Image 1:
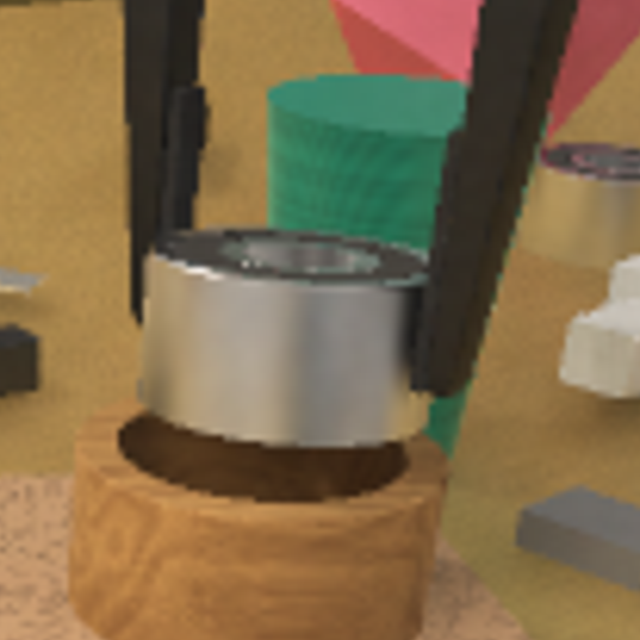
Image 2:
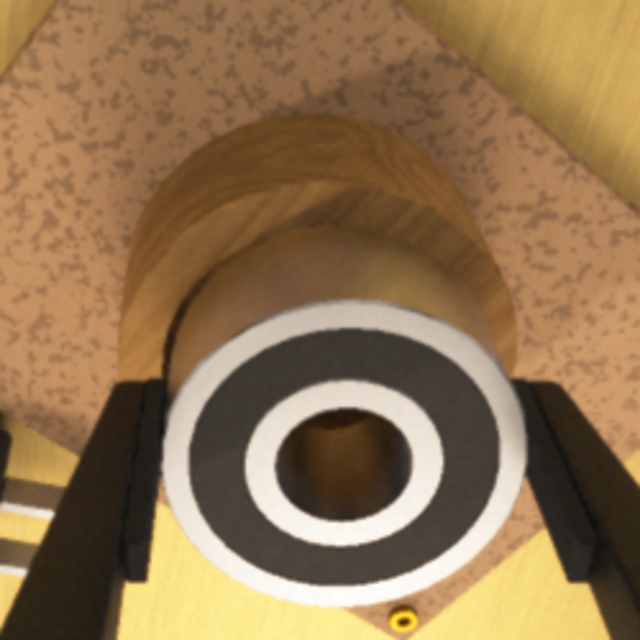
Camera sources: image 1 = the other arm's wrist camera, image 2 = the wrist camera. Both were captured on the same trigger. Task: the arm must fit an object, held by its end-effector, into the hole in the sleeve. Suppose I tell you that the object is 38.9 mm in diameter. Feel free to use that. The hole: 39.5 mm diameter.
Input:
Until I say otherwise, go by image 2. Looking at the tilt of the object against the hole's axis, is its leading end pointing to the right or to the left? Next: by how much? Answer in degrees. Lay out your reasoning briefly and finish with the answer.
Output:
Leading end at (331, 378)
10 mm back along its center line: (337, 422)
If it were straight, that would be at (341, 427)
The difference has a component of 2.4 px to the left
At about 8.87 px/mm, that's 2.4 / 8.87 = 0.3 mm
Its back end leans asin(0.3 / 10) = 2° that way, so its leading end points to the right
=> 2° right

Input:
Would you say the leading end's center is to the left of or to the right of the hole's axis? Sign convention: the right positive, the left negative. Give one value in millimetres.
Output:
+1.4

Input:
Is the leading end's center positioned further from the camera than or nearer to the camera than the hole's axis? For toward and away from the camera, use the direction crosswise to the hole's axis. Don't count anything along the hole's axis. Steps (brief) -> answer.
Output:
Image 2: leading end at (331, 378), hole at (318, 368)
Image 1: leading end at (281, 405), hole at (262, 447)
Let g be the gap along the axis, d the offset away from image 2's camera, and s the offset to the right in image 2
s ≈ 1.4 mm
In image 2 it looks 1.4 mm out along the axis: 0.56 g + 0.83 d - 0.01 s = 1.4
In image 1 it looks 5.5 mm out along the axis: 0.94 g - 0.31 d - 0.13 s = 5.5
Solving: g = 5.4 mm, d = -1.9 mm
=> Nearer

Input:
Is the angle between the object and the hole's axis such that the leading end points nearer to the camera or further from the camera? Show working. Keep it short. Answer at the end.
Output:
Leading end at (331, 378)
10 mm back along its center line: (337, 422)
If it were straight, that would be at (341, 427)
The difference has a component of 5.5 px nearer to the camera
At about 7.09 px/mm, that's 5.5 / 7.09 = 0.8 mm
Its back end leans asin(0.8 / 10) = 5° that way, so its leading end points further from the camera
=> Further

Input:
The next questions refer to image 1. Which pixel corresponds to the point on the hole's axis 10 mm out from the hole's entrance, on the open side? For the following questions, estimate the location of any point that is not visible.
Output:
(270, 372)

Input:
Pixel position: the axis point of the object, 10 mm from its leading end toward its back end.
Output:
(290, 327)

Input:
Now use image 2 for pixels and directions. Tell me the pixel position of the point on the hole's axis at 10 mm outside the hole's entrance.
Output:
(326, 414)

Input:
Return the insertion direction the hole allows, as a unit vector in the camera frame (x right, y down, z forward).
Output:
[-0.04, -0.54, 0.84]

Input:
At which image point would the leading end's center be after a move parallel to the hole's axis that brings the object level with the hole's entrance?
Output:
(326, 354)

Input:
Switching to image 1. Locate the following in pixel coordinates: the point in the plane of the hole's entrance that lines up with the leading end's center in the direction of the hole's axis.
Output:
(277, 445)

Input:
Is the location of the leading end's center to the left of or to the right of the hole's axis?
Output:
Right

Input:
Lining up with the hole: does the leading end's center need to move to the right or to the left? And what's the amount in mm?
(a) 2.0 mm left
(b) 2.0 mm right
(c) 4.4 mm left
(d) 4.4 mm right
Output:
a
